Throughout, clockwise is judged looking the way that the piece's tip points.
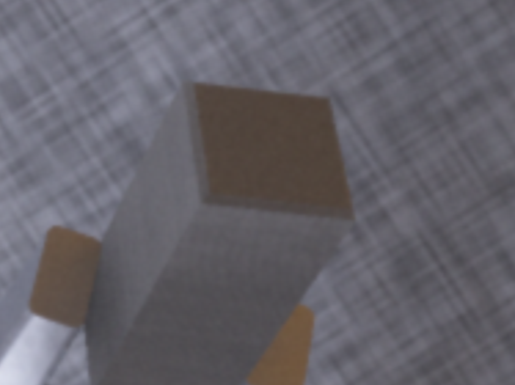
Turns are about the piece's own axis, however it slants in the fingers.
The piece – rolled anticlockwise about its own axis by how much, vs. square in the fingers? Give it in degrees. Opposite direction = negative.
-14.8
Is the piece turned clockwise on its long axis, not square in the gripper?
yes
